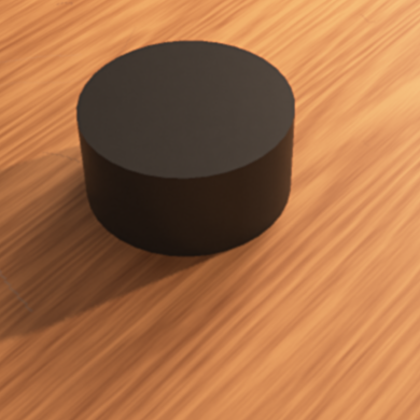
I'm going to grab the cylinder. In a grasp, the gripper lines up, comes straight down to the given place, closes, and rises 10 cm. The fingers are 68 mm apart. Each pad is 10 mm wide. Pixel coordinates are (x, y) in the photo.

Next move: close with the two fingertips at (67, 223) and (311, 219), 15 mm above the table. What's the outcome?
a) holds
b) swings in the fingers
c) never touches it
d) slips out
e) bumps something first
d
